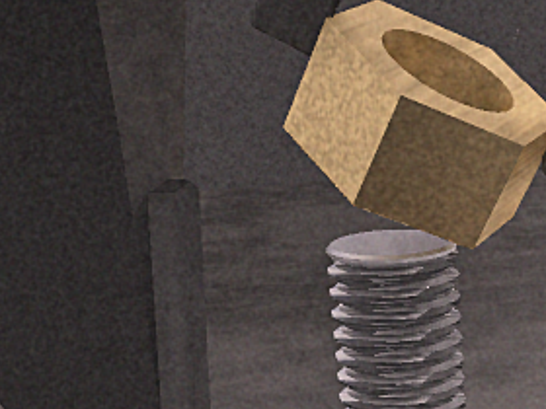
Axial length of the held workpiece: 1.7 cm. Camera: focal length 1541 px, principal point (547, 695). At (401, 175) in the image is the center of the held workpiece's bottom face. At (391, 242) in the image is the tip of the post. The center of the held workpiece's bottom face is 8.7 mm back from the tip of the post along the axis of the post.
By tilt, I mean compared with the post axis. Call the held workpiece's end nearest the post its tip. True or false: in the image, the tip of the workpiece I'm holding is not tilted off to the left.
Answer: False
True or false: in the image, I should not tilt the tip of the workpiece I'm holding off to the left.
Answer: True
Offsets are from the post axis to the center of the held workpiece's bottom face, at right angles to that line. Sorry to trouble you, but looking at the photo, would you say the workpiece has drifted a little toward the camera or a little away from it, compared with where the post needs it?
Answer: away
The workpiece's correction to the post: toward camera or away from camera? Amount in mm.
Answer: Toward camera, 4.6 mm.
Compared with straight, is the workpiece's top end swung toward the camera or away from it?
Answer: The top end is swung toward the camera.
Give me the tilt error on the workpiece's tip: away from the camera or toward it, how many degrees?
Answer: Away from the camera, 16°
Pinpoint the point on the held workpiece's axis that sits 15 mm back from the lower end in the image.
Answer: (443, 83)
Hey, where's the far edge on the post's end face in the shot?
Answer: (390, 229)
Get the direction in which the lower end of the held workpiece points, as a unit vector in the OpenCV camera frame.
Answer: [-0.45, 0.68, 0.58]
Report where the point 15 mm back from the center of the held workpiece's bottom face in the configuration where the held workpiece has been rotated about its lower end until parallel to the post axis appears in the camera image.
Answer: (393, 66)
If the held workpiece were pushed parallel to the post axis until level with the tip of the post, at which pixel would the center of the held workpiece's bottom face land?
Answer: (405, 234)
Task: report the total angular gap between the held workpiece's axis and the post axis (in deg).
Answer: 31°
